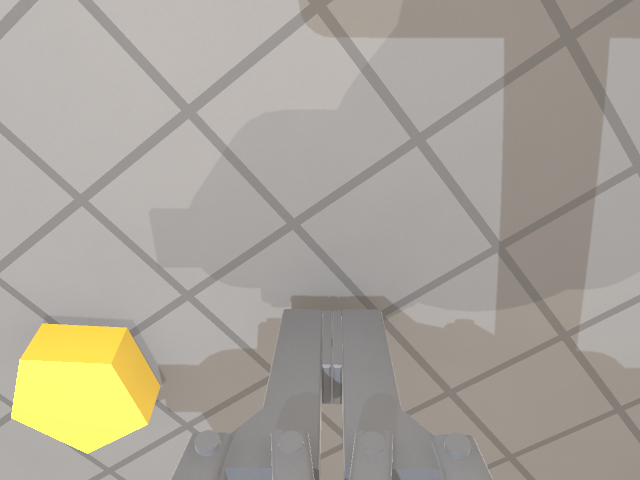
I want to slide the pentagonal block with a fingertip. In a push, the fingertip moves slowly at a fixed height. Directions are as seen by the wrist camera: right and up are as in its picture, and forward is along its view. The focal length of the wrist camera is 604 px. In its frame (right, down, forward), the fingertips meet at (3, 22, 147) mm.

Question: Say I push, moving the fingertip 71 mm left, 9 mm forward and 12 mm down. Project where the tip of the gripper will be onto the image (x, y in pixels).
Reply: (57, 371)

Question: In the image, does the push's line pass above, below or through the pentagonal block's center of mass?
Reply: Above it

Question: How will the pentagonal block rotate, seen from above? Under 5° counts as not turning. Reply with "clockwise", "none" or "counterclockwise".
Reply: counterclockwise
